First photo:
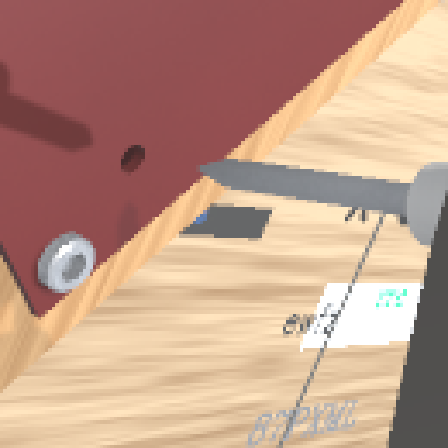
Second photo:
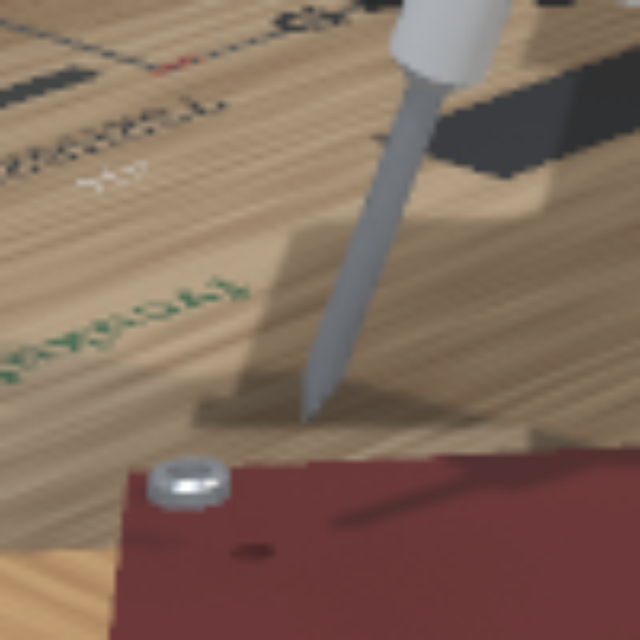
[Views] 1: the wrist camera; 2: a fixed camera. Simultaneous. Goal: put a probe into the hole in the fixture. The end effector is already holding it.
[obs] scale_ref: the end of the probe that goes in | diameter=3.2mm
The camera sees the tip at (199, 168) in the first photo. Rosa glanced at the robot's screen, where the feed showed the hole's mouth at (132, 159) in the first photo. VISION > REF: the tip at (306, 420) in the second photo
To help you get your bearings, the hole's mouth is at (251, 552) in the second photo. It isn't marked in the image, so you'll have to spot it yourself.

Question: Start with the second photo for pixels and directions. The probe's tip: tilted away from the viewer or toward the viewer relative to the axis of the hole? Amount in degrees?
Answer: away, 7 degrees

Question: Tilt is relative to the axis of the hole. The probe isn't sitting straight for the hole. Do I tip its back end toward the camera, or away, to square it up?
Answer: Away

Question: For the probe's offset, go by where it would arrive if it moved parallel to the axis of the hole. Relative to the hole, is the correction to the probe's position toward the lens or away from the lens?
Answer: Away from the lens

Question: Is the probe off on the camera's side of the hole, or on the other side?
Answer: the camera's side

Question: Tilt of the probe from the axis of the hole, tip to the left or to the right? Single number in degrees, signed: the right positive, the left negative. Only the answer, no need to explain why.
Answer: -21

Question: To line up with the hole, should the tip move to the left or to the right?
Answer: left

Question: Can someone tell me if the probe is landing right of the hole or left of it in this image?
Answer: It's landing right of it.
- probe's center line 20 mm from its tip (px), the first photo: (330, 188)
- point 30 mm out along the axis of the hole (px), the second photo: (228, 208)
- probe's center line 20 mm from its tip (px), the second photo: (383, 208)
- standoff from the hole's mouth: 11.7 mm
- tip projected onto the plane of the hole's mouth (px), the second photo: (314, 552)
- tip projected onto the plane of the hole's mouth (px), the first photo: (126, 124)
